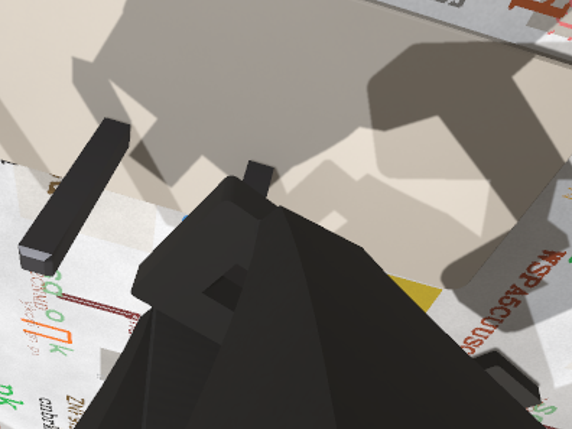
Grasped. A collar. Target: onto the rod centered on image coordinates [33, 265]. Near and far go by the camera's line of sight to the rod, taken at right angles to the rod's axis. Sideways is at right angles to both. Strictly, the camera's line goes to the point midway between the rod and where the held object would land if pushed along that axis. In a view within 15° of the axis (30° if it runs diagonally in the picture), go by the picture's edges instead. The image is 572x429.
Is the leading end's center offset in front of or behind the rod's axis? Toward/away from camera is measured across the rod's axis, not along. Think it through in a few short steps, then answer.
Leading end at (244, 265), rod at (33, 265)
Gap along the axis ≈ 2.7 mm
Pushed straight on, it lands at (247, 254)
Its miss has a component of 96.6 px toward the viewer
Scale that way ≈ 3.55 px/mm
Offset = 96.6 / 3.55 = 27.2 mm
=> in front
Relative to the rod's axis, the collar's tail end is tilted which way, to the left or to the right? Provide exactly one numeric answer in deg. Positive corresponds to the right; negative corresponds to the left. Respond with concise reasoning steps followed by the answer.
Leading end at (244, 265)
10 mm back along its center line: (238, 310)
If it were straight, that would be at (233, 310)
The difference has a component of 4.5 px to the right
At about 6.35 px/mm, that's 4.5 / 6.35 = 0.7 mm
Its tail end leans asin(0.7 / 10) = 4° that way, so its leading end points to the left
=> 4
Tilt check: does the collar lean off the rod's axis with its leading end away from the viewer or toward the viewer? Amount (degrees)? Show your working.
Leading end at (244, 265)
10 mm back along its center line: (238, 310)
If it were straight, that would be at (233, 310)
The difference has a component of 2.5 px toward the viewer
At about 4.26 px/mm, that's 2.5 / 4.26 = 0.6 mm
Its tail end leans asin(0.6 / 10) = 3° that way, so its leading end points away from the viewer
=> away, 3°
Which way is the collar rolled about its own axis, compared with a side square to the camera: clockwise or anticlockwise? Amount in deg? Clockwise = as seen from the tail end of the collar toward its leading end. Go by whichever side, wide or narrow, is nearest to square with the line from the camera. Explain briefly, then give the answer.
Across its leading end, its midline runs from (179, 223) to (303, 303)
Square to the camera, that would run from (165, 254) to (323, 276)
So it's rolled about 33° clockwise
=> clockwise, 33°
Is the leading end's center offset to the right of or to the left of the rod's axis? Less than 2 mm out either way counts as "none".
right
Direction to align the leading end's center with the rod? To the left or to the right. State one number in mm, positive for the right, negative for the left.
-33.7
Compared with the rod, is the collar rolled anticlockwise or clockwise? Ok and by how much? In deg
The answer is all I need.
clockwise, 26°
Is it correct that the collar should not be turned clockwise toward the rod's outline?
Yes
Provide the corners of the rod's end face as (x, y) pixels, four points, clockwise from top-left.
(21, 254), (43, 261), (44, 275), (23, 269)
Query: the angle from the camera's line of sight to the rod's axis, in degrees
55°
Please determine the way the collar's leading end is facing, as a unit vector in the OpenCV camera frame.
[0.09, -0.71, 0.70]
